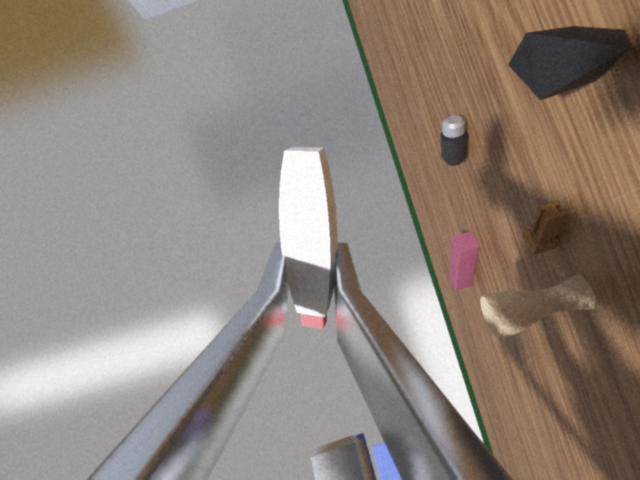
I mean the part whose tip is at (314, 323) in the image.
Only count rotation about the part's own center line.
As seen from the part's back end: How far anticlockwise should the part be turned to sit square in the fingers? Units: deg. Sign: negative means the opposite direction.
+17
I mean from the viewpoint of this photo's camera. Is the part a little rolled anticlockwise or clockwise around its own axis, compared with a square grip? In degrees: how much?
17 degrees clockwise
